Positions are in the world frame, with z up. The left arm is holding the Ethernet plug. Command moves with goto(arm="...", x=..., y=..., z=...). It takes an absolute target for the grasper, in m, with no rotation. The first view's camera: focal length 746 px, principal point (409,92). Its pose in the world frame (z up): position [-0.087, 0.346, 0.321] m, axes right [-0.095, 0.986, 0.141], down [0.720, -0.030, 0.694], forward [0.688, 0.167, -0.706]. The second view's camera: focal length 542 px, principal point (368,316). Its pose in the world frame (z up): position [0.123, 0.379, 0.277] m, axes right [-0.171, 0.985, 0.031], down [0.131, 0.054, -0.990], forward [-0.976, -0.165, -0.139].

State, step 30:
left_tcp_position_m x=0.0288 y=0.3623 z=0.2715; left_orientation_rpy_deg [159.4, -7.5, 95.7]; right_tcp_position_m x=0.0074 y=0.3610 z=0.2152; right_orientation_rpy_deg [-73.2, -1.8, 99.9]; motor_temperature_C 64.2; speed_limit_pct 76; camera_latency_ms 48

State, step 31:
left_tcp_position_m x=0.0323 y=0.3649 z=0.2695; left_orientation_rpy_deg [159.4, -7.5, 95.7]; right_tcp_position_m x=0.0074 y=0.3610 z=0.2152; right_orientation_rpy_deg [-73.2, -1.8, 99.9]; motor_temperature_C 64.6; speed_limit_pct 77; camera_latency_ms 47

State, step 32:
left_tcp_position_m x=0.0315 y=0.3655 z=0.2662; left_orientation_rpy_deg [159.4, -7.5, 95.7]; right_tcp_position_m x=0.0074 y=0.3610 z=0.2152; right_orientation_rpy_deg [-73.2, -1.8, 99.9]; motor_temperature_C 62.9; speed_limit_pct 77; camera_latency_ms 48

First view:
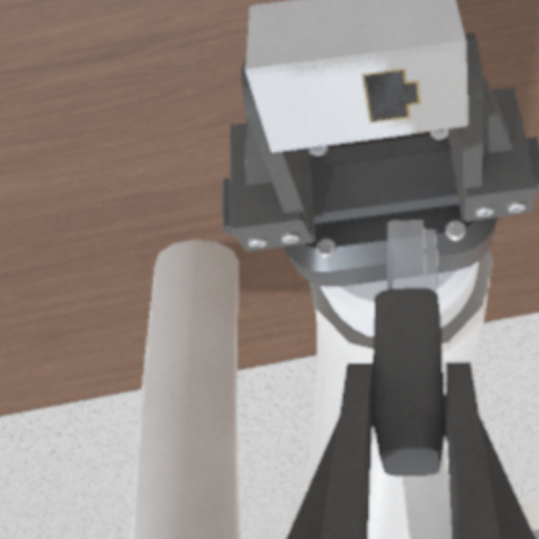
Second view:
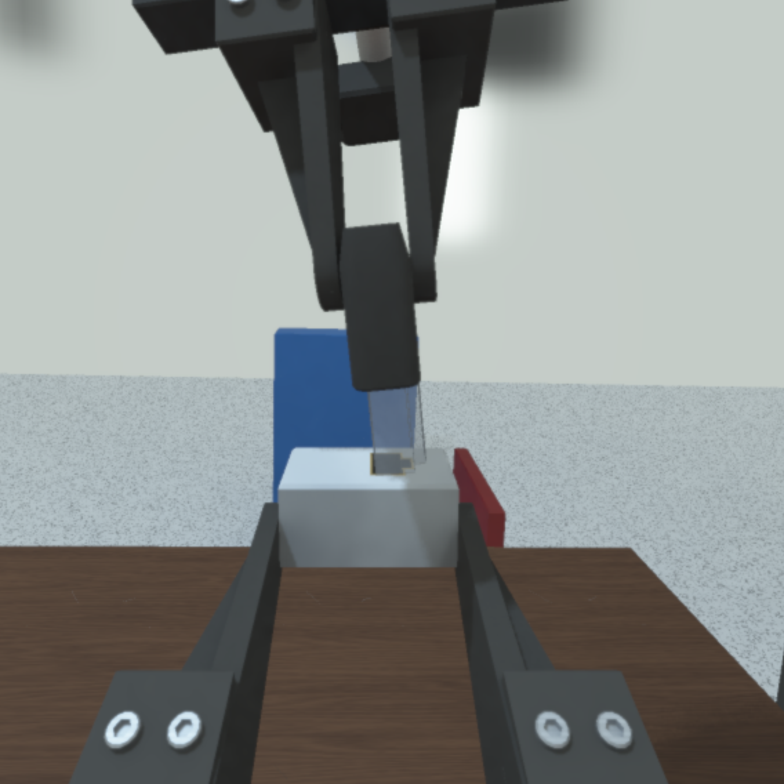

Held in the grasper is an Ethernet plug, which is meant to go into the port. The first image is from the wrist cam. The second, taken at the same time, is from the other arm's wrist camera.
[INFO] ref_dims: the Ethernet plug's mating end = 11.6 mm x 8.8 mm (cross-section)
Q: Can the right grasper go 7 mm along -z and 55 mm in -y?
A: goto(arm="right", x=0.0074, y=0.3060, z=0.2082)
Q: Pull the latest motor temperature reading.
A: 62.9 C
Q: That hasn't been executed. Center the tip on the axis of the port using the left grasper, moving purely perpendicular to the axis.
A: goto(arm="left", x=0.0049, y=0.3605, z=0.2661)
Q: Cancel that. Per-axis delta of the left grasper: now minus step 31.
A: x=-0.0008 y=0.0006 z=-0.0033
